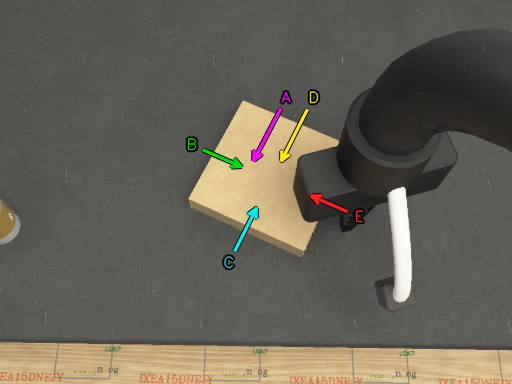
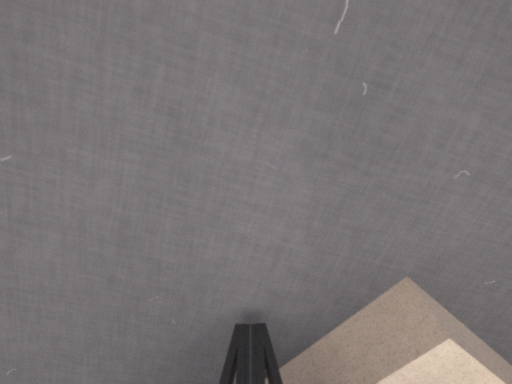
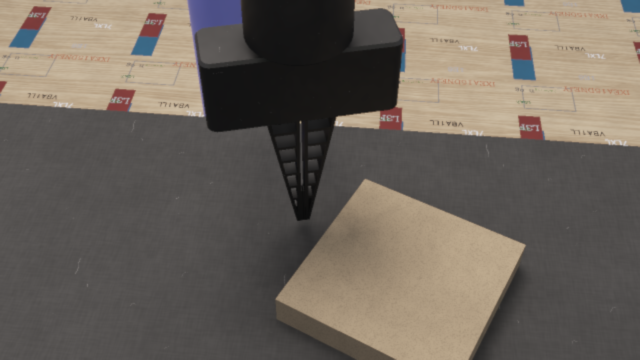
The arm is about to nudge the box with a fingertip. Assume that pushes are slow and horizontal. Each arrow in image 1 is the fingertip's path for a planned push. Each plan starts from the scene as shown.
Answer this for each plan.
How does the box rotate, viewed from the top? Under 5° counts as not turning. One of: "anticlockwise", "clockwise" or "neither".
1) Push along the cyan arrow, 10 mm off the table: neither
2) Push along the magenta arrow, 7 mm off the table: anticlockwise
